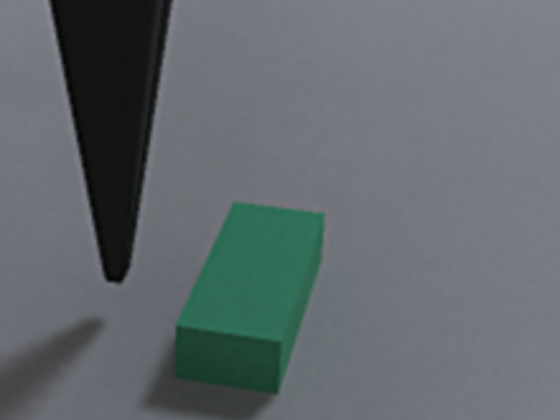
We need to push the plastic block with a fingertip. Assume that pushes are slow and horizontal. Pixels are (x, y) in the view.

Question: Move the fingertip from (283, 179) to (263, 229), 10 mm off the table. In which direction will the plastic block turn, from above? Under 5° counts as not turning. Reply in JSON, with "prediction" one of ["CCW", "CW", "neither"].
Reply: {"prediction": "neither"}
